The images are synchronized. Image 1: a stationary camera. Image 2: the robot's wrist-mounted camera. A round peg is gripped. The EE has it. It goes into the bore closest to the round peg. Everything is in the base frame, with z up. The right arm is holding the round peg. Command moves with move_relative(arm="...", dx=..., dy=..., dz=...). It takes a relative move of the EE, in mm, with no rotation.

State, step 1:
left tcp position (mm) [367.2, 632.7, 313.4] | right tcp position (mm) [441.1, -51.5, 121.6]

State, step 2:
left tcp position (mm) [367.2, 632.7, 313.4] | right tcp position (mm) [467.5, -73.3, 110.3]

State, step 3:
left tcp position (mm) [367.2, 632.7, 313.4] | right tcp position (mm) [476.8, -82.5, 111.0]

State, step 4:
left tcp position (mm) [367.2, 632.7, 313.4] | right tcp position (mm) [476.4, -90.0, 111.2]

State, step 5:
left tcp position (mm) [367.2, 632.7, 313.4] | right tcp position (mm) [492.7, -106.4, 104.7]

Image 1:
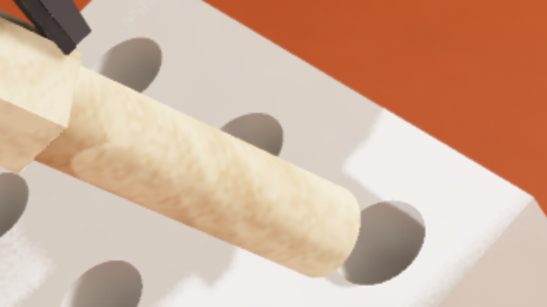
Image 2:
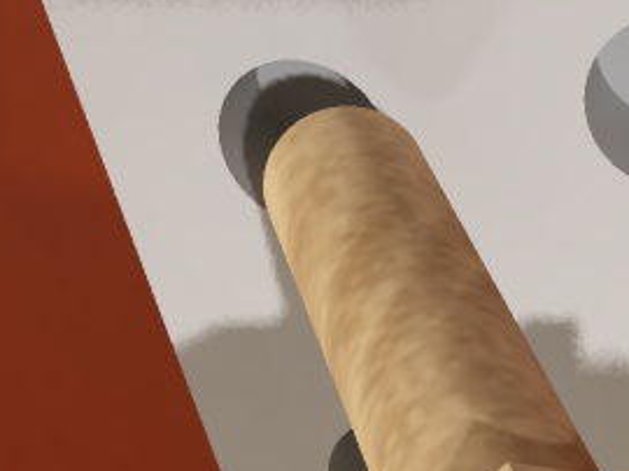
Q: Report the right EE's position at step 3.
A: [476.8, -82.5, 111.0]
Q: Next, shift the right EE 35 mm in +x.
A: move_relative(arm="right", dx=35.0, dy=0.0, dz=0.0)
